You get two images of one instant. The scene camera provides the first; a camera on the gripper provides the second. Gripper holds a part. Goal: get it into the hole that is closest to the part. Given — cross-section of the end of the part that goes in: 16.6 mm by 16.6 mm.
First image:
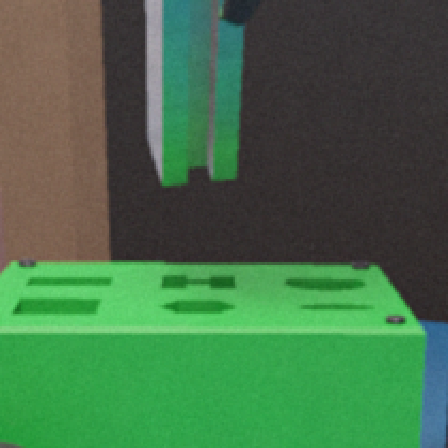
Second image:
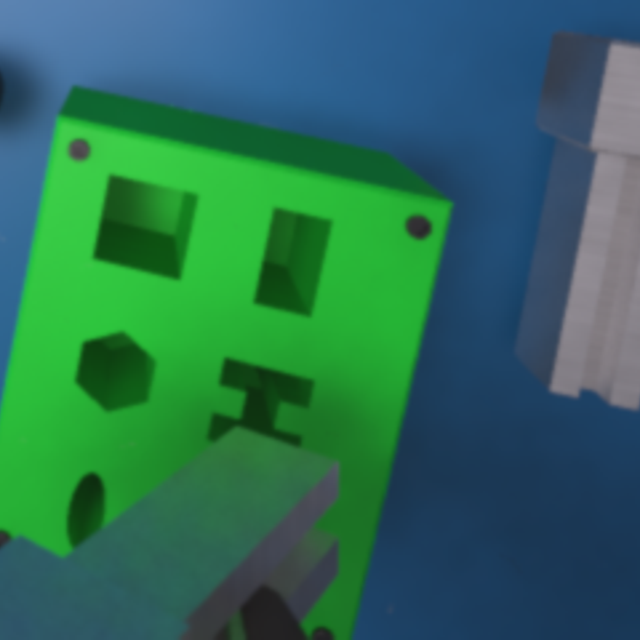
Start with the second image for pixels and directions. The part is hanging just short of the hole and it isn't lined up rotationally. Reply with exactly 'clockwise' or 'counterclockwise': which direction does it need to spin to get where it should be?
clockwise
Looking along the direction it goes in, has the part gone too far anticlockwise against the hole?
Yes
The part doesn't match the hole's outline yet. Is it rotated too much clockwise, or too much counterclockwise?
It's rotated too much counterclockwise.
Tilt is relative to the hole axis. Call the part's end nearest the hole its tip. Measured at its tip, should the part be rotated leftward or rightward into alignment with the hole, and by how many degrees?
Leftward, 30°
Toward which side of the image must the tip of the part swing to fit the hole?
Left
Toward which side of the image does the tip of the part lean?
Right
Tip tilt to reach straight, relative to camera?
14° toward the camera.
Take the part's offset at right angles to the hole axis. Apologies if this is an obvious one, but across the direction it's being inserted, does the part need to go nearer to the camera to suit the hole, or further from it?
further
